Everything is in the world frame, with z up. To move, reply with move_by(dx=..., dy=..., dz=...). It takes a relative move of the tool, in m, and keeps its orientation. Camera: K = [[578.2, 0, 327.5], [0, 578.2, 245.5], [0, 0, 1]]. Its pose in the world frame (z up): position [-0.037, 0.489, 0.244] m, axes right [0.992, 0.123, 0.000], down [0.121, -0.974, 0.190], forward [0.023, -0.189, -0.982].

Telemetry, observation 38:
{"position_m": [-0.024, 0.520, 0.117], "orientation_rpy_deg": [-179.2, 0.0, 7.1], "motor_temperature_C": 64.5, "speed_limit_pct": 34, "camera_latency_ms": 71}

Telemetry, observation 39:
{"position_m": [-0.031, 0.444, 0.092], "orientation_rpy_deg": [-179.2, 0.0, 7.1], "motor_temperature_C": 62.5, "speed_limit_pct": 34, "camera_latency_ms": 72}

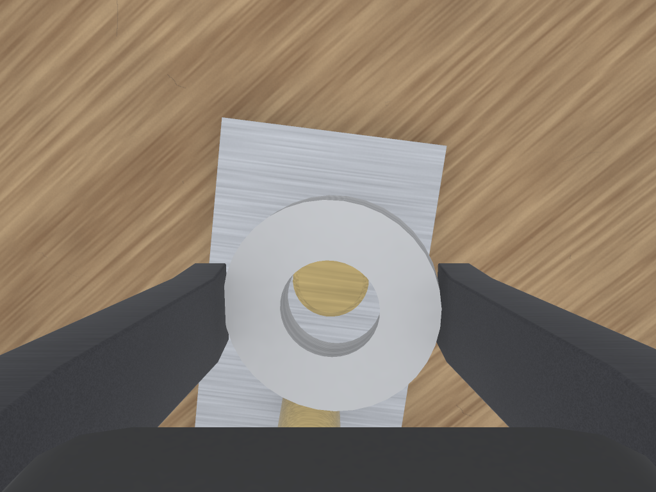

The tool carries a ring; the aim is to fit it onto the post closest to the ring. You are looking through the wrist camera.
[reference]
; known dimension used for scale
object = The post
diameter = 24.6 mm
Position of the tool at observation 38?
[-0.024, 0.520, 0.117]

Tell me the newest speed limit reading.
34%
